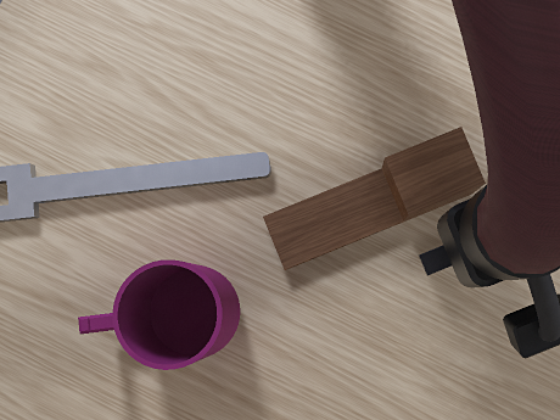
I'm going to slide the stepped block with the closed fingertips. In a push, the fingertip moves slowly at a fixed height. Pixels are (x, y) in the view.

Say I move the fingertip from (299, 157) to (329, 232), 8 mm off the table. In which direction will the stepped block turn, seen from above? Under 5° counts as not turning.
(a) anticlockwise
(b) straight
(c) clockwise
a

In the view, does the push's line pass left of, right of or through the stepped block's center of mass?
Left of it

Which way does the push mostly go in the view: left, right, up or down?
down
